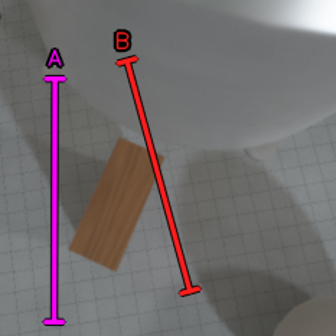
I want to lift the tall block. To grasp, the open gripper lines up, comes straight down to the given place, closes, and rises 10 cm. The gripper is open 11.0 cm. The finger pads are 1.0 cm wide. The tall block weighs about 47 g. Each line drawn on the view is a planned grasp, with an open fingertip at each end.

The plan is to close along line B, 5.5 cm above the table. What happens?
A finger catches its edge, and pushes it aside.
